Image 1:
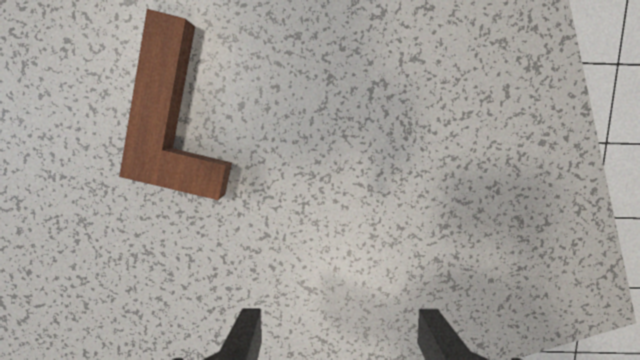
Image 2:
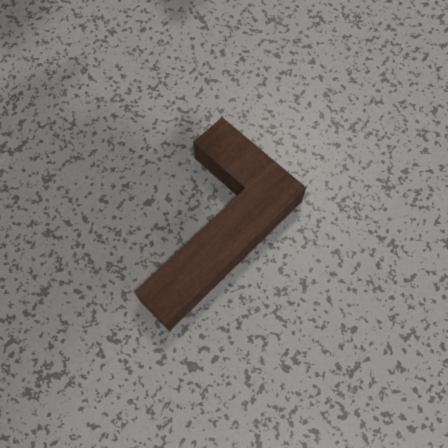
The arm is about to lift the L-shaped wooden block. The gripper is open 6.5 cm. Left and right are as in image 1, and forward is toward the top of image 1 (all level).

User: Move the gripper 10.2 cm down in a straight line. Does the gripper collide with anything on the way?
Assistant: Yes
